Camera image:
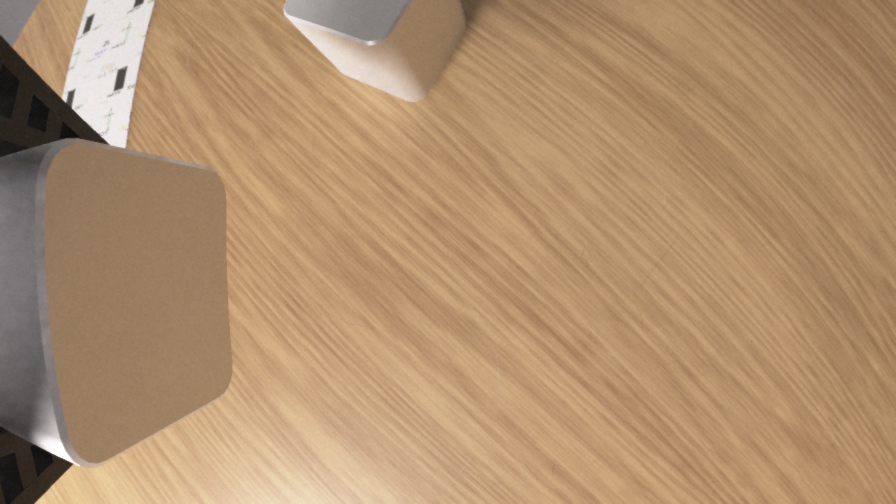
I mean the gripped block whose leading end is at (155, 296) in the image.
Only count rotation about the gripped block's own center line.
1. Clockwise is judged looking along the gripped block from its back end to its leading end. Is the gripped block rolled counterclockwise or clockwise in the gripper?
clockwise
